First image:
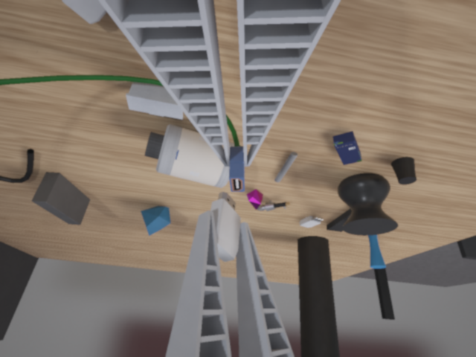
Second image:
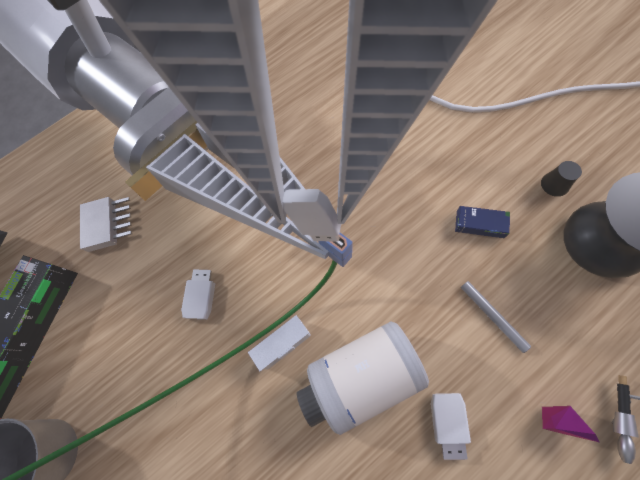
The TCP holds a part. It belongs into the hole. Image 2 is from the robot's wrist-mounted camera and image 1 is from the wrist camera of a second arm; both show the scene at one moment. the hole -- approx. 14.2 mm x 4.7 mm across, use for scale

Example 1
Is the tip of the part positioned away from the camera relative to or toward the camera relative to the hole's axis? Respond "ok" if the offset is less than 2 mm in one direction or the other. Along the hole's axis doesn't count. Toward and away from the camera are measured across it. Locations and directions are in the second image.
Toward
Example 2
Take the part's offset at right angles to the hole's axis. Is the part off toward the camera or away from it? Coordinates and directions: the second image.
toward
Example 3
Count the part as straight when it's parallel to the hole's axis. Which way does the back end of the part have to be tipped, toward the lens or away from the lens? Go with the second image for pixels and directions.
Toward the lens
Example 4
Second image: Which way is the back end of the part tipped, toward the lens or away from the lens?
Away from the lens
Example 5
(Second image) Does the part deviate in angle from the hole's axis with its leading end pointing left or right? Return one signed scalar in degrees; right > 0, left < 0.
14
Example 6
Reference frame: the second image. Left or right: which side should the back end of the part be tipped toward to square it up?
Right
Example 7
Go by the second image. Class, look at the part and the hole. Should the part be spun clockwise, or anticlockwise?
clockwise
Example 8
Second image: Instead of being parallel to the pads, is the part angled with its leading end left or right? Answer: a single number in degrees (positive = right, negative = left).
19
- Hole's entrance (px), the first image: (237, 184)
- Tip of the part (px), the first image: (228, 198)
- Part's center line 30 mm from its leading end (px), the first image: (222, 240)
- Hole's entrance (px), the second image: (334, 238)
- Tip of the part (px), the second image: (326, 237)
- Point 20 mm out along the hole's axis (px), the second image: (332, 222)
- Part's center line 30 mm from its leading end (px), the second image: (306, 204)
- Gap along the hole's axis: 10 mm
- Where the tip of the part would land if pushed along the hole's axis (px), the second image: (327, 244)
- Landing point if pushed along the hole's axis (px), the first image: (228, 184)
